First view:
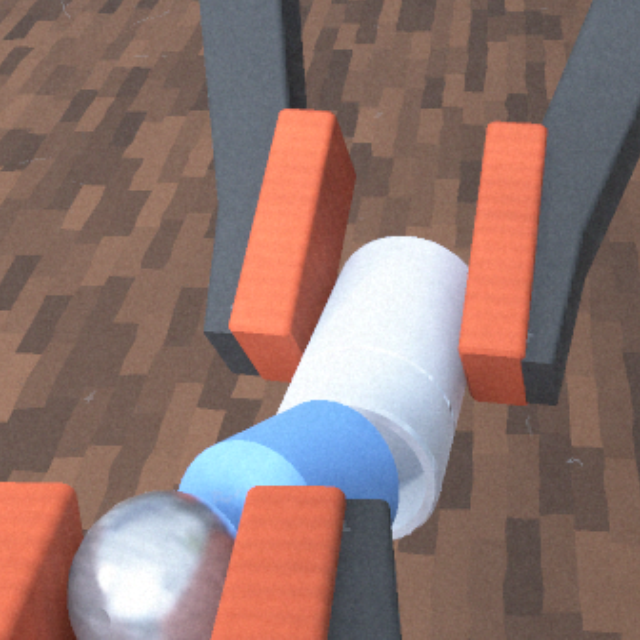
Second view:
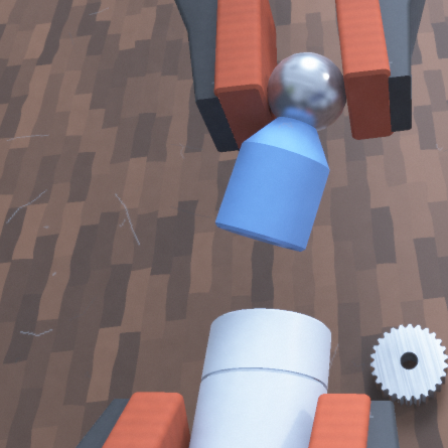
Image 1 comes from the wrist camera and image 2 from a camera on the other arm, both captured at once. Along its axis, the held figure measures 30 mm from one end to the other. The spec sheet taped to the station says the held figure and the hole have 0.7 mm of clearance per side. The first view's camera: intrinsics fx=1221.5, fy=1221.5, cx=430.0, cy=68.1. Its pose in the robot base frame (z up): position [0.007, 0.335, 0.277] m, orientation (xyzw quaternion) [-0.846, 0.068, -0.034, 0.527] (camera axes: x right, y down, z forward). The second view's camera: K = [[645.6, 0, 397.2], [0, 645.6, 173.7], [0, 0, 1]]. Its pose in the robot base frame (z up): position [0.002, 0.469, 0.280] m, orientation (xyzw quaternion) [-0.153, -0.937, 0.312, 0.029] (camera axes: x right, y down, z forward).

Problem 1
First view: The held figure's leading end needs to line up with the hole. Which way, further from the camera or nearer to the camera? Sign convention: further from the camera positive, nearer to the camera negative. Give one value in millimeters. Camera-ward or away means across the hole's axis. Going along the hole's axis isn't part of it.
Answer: +9.2

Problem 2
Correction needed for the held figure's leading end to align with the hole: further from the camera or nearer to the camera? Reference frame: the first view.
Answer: further

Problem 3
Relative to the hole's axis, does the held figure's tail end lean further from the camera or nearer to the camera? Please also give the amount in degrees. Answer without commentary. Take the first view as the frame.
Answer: nearer, 16°

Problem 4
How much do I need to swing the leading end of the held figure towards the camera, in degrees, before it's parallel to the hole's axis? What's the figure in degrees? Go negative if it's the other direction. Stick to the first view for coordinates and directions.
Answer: +16

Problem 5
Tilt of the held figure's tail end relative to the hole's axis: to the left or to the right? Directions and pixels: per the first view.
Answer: left
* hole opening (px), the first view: (349, 476)
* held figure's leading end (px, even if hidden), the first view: (331, 477)
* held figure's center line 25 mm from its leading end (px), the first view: (148, 591)
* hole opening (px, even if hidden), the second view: (272, 329)
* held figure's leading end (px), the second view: (259, 239)
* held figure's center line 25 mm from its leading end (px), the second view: (309, 85)
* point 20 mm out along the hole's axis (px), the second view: (286, 215)
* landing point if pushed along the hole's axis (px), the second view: (249, 306)
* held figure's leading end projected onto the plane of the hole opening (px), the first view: (359, 400)
